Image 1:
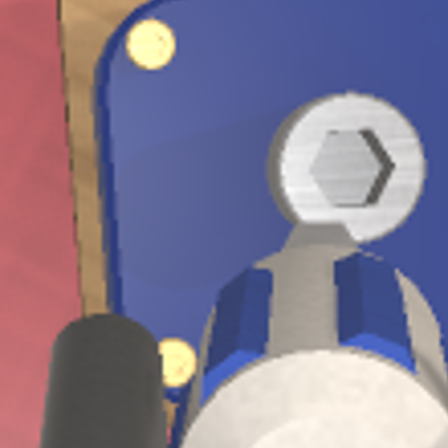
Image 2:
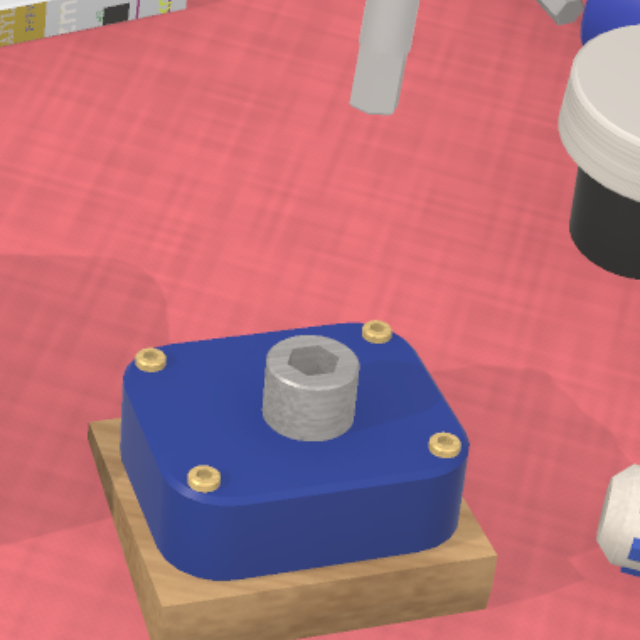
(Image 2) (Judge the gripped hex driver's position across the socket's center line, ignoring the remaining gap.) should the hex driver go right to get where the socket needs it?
no
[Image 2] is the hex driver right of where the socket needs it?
yes
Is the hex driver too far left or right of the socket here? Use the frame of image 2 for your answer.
right
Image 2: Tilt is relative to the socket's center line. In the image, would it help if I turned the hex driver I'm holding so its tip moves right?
Yes
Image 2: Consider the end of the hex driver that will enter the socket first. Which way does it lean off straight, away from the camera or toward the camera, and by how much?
Toward the camera, 9°
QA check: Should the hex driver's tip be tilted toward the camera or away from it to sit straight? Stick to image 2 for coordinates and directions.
The tip should be tilted 9° away from the camera.
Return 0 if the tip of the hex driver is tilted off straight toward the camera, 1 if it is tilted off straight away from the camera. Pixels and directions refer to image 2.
0
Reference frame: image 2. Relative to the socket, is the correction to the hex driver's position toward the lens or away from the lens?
Toward the lens
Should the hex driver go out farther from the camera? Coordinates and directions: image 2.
No
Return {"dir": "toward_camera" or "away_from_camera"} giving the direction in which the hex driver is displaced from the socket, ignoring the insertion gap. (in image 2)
{"dir": "away_from_camera"}
